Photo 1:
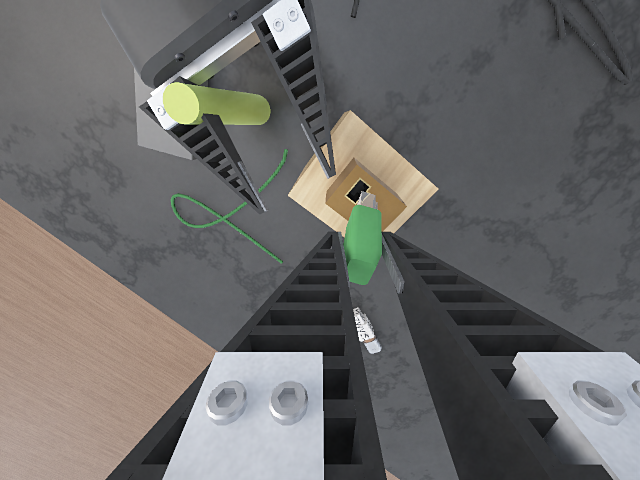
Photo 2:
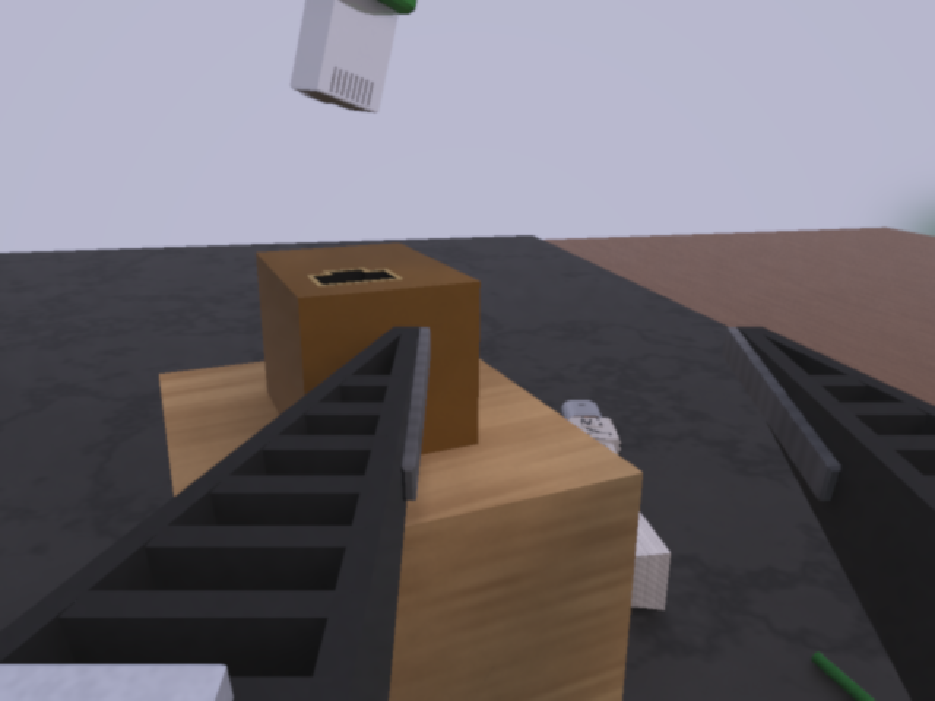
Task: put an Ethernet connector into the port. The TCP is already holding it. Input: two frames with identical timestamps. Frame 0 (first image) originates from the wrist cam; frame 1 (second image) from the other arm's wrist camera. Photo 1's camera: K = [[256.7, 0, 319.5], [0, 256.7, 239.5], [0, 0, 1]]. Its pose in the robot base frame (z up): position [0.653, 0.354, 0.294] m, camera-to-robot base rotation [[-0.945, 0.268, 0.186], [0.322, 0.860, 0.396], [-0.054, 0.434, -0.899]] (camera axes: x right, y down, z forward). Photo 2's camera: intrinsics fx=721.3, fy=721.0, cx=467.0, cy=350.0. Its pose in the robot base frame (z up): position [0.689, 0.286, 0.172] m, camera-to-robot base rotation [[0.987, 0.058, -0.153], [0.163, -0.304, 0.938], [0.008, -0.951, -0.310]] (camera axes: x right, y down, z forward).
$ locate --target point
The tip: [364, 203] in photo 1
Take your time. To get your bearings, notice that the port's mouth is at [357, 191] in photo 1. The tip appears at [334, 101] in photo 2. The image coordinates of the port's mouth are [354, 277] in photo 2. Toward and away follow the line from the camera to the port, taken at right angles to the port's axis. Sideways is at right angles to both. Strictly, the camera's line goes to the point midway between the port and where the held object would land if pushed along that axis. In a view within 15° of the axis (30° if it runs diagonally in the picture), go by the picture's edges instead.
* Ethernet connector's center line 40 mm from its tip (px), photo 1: [359, 260]
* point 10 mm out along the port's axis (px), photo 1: [359, 196]
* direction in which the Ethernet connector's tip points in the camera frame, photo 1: [0.18, -0.63, 0.76]
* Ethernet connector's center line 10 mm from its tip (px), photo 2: [348, 31]
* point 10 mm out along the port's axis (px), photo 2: [352, 214]
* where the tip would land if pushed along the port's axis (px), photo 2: [343, 278]
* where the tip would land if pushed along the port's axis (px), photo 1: [359, 188]

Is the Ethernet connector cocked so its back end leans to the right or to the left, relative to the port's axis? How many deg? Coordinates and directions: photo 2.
right, 14 degrees

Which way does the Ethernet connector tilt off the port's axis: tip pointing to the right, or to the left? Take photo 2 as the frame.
left

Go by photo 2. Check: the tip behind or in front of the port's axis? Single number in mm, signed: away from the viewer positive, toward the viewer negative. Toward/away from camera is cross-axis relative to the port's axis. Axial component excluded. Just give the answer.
-0.5

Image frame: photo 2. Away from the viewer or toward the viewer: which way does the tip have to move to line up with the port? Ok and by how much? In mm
away, 0.5 mm

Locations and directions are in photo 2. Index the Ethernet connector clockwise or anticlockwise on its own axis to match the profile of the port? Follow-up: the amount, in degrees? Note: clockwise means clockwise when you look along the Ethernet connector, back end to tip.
clockwise, 24 degrees

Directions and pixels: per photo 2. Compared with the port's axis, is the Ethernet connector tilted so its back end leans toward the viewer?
no
